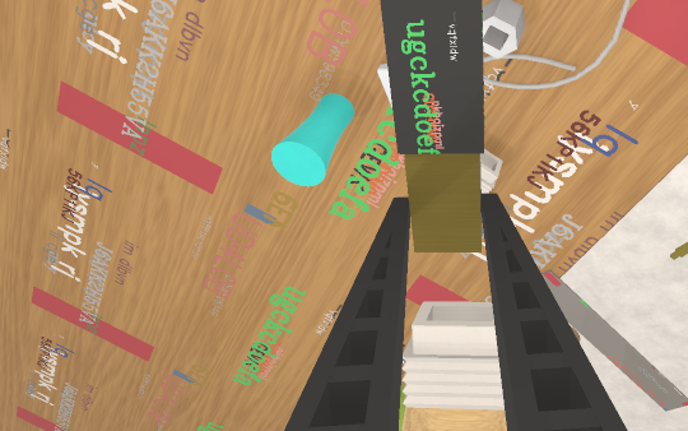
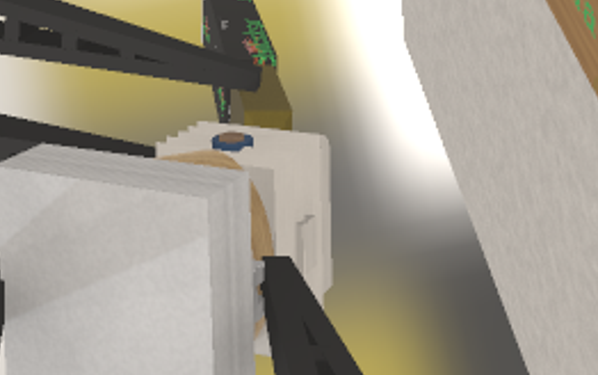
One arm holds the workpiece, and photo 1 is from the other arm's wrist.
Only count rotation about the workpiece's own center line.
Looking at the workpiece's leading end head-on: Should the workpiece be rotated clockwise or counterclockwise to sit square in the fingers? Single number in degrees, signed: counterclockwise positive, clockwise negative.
+3.6
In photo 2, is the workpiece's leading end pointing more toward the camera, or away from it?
Away
